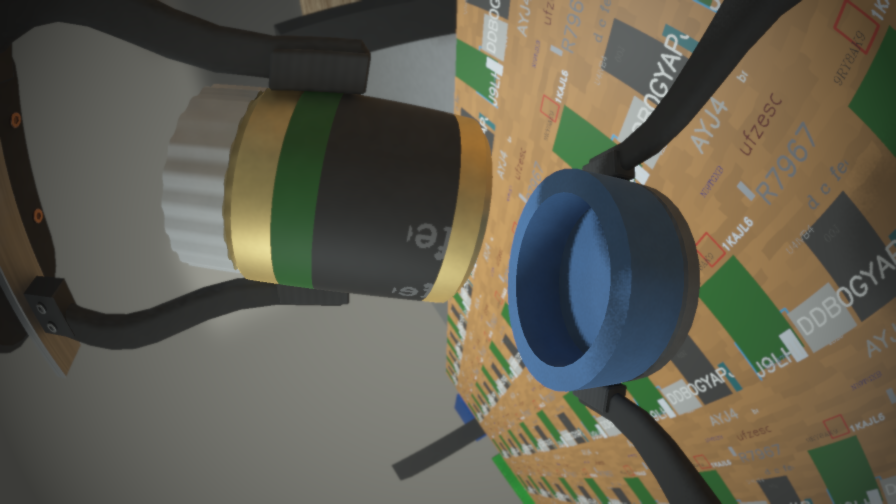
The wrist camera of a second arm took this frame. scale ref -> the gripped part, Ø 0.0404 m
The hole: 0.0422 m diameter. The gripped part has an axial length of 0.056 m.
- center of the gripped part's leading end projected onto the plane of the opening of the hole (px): [555, 222]
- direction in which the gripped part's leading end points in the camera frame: [0.95, 0.13, 0.29]

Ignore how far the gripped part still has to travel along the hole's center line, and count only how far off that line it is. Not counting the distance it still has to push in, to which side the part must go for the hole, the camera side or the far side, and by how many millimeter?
To the camera side, 1.1 mm.

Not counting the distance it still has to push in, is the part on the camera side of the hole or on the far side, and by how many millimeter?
On the far side, 1.1 mm.
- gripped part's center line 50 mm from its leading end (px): [230, 177]
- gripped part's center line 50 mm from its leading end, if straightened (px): [230, 194]
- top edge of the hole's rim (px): [559, 192]

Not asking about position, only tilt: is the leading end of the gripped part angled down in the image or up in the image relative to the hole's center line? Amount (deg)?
down, 4 deg

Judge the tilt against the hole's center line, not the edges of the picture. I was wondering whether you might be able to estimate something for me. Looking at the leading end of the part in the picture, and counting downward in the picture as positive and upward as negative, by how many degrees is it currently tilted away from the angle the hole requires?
+4°
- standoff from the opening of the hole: 24.9 mm

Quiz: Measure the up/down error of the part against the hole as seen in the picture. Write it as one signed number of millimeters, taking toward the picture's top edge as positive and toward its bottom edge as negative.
+13.9 mm
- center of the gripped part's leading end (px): [458, 211]

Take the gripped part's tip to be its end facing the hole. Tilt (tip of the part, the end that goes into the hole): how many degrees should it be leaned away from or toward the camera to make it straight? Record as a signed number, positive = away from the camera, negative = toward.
-2°

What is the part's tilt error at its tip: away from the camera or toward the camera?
The tip is off by 2° away from the camera.
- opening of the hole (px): [553, 279]
